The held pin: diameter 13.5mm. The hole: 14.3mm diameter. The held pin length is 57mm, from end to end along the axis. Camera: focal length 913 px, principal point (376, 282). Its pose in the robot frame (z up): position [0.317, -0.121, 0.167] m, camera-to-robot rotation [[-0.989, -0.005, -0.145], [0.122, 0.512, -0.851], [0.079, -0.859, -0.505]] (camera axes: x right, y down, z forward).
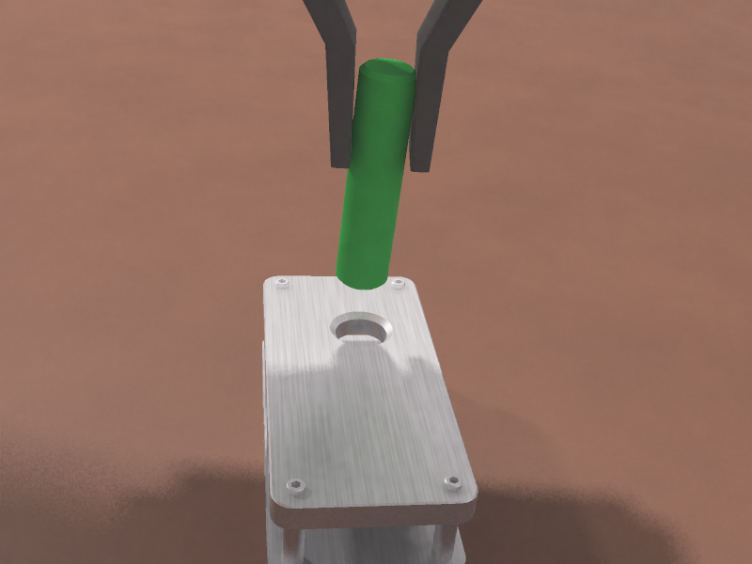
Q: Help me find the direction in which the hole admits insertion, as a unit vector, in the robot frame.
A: [0.00, 0.00, -1.00]
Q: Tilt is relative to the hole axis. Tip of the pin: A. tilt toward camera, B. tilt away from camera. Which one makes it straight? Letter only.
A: A
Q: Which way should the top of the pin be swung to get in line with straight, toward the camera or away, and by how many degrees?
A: Away from the camera, 2°
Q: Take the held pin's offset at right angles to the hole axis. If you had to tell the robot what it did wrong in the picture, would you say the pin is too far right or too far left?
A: I'd say it's too far left.
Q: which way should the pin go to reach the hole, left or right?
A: right
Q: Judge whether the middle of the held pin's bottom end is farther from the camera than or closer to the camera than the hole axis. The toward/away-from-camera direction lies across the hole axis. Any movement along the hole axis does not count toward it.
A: Closer
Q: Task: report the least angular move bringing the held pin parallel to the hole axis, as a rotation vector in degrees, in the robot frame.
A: [2, 2, 0]
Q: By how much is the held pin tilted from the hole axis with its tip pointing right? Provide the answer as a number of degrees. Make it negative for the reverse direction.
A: -3
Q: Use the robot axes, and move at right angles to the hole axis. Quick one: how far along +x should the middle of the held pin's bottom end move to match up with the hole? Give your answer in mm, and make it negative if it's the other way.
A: -2
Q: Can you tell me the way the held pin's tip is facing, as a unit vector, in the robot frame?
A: [0.04, -0.04, -1.00]
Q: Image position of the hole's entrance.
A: (361, 328)
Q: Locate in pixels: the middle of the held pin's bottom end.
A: (361, 278)
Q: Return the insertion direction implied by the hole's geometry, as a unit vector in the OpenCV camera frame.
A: [-0.08, 0.86, 0.51]
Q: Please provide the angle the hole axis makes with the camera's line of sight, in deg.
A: 57
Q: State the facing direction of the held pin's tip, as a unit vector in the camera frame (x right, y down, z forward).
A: [-0.12, 0.84, 0.53]
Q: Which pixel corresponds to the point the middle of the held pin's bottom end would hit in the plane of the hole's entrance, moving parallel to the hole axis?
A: (355, 343)
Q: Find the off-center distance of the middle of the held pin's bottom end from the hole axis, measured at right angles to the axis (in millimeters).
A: 8
